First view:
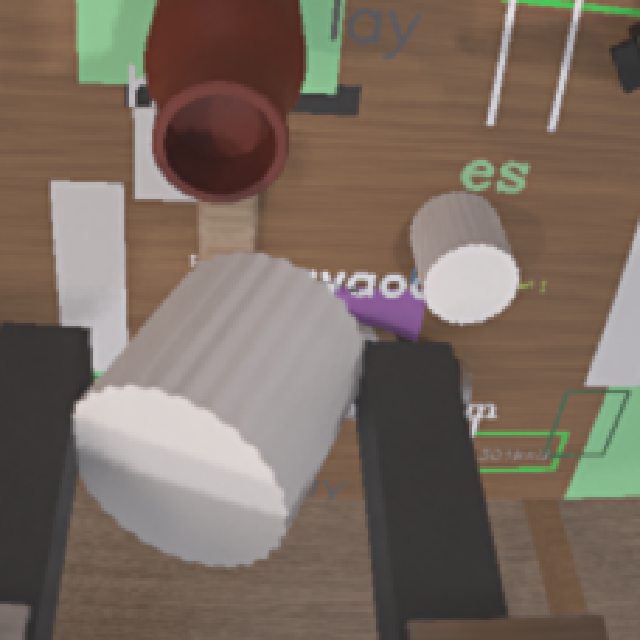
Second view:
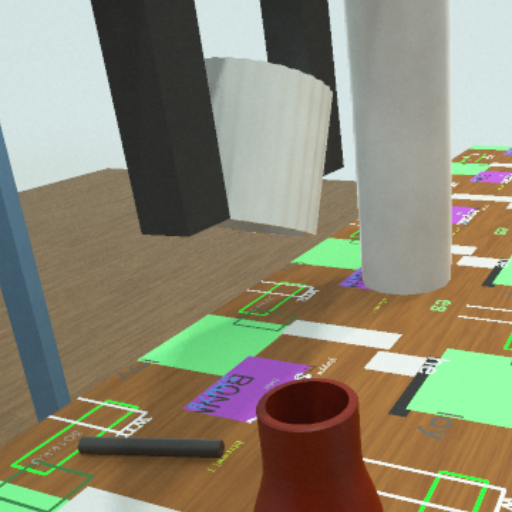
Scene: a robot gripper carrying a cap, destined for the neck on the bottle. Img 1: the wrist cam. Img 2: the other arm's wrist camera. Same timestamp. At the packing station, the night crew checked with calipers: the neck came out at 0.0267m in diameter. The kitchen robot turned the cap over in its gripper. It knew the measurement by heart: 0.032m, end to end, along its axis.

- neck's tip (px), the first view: (220, 146)
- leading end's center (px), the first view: (267, 341)
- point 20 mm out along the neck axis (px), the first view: (216, 201)
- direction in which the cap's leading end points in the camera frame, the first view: [0.39, -0.50, 0.77]
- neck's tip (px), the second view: (307, 401)
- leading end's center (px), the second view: (245, 226)
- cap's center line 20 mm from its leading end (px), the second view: (255, 137)
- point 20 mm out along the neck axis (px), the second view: (301, 332)
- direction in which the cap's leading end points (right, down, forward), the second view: [-0.12, 0.99, 0.03]
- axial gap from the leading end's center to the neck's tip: 49 mm
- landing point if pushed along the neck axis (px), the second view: (267, 414)
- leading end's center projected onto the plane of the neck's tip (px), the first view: (264, 178)
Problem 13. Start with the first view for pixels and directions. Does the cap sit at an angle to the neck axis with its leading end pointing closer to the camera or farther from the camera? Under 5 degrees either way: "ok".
ok
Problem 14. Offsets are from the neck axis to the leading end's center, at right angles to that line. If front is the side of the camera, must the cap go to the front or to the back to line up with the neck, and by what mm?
To the front, 7 mm.
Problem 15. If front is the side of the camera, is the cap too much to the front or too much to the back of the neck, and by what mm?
Too much to the back, 7 mm.
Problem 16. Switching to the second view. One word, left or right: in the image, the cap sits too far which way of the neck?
left
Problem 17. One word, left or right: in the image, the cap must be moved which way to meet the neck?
right
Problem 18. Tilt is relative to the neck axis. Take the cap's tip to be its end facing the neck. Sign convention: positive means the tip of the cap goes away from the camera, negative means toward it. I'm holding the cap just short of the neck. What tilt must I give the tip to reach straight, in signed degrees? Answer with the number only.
20
